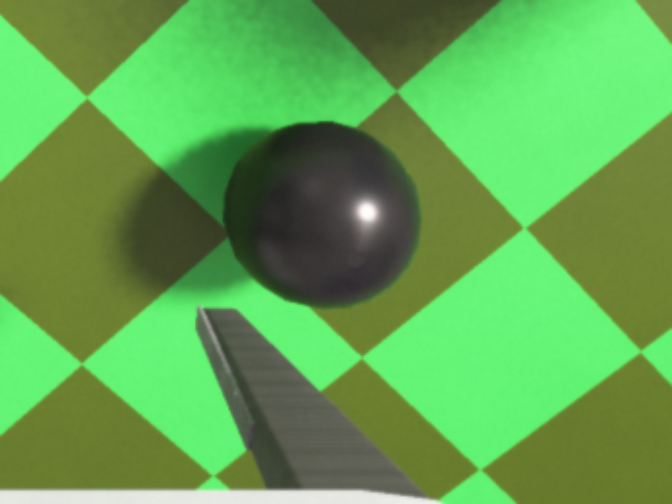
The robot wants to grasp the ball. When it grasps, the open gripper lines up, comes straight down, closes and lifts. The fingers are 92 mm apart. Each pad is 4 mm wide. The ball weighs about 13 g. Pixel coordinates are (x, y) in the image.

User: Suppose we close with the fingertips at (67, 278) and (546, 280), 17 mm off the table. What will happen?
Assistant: A finger catches its edge, and pushes it aside.
